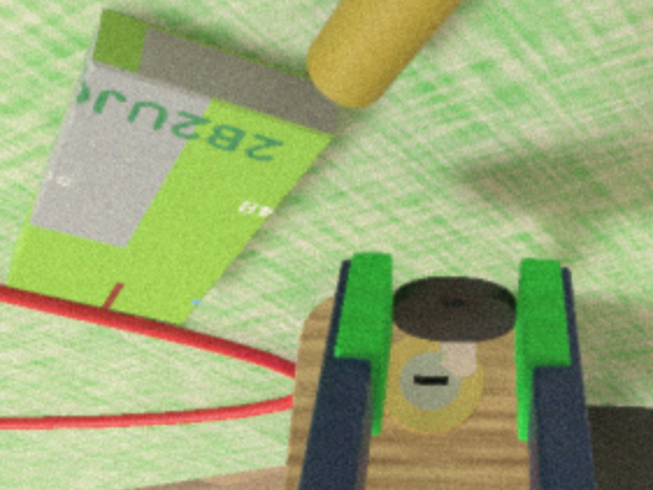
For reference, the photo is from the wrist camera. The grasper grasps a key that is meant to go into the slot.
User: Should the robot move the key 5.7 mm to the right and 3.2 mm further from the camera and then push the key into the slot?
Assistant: No. That move goes the wrong way. Swing the key's rear end 2° to the right, pivoting on its leading end. Shift the key 5.7 mm to the left and 3.2 mm further from the camera. Then guide it straight in.
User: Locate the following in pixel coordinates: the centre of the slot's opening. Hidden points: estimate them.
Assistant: (430, 380)
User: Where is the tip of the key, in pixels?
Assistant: (458, 372)
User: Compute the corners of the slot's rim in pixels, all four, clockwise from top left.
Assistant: (413, 375), (448, 376), (447, 386), (413, 384)
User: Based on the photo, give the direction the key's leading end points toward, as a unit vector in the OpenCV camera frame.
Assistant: [0.03, 0.44, 0.90]
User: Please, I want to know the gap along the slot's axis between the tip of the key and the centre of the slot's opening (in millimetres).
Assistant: 13.3 mm
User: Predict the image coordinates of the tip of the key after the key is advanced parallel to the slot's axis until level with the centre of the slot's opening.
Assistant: (457, 395)
